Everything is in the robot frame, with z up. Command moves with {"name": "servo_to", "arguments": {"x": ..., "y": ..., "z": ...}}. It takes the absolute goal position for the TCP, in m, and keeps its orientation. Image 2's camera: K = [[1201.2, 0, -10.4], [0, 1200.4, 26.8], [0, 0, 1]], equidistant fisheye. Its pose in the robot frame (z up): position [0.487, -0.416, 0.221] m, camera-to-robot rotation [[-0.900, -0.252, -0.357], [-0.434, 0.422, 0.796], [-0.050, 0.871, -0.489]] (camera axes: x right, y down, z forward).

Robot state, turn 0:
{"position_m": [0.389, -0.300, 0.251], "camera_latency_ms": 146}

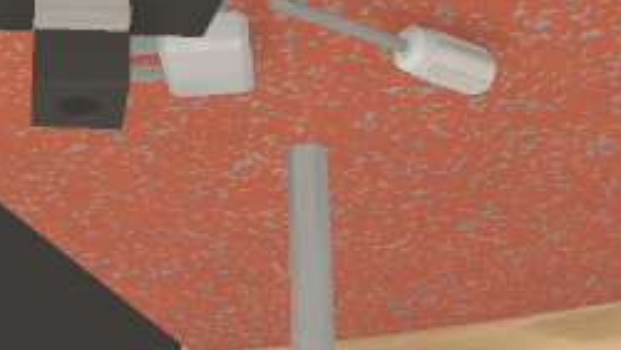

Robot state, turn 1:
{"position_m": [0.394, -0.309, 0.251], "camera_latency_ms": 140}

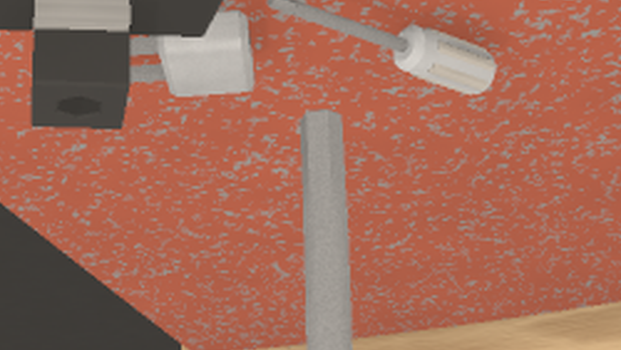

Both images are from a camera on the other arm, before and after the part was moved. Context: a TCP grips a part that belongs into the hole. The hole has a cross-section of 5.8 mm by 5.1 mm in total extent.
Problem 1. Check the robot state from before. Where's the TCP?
[0.394, -0.309, 0.251]

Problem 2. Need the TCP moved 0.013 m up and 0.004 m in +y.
{"name": "servo_to", "arguments": {"x": 0.394, "y": -0.305, "z": 0.264}}
